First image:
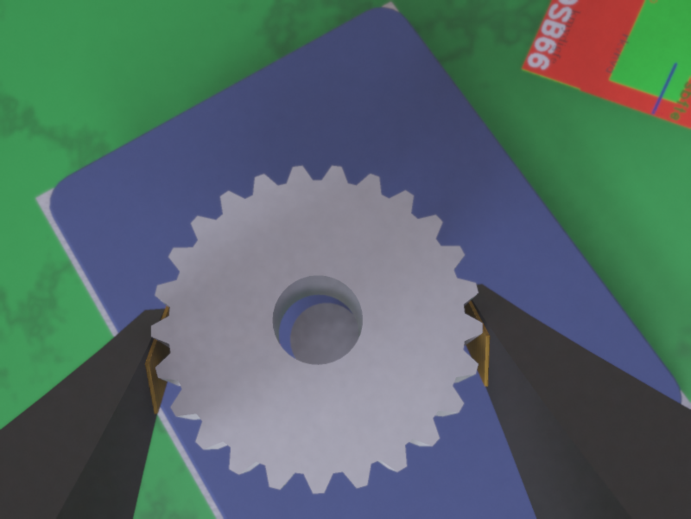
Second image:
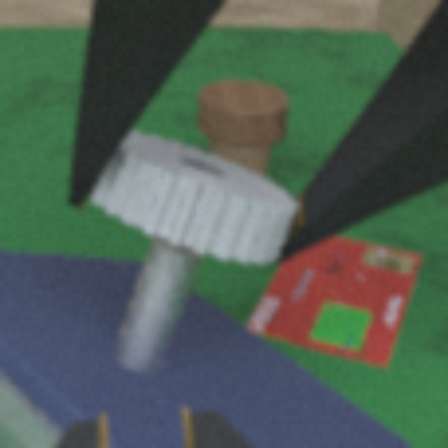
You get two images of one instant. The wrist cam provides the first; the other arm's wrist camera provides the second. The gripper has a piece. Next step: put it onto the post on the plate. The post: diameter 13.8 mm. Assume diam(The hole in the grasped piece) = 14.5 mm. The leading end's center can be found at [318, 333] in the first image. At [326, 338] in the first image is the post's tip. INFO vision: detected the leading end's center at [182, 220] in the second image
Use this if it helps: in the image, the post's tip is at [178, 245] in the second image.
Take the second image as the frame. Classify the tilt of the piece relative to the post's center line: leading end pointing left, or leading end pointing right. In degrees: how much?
0 degrees
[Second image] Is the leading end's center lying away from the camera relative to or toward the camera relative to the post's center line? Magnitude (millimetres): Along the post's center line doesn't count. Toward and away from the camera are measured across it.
toward, 0.4 mm
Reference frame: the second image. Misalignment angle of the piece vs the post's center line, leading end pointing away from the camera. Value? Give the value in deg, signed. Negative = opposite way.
0
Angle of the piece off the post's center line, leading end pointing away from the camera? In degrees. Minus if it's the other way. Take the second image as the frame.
0
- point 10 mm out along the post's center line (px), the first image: [326, 330]
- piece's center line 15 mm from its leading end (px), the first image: [317, 319]
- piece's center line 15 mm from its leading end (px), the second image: [201, 167]
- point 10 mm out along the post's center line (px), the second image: [191, 210]
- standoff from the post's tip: 6.7 mm
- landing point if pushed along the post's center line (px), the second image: [173, 244]
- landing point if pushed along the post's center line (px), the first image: [319, 339]
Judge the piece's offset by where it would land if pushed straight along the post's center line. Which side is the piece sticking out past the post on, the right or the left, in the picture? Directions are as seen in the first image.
left
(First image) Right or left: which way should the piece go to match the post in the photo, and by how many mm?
Right, 1.4 mm
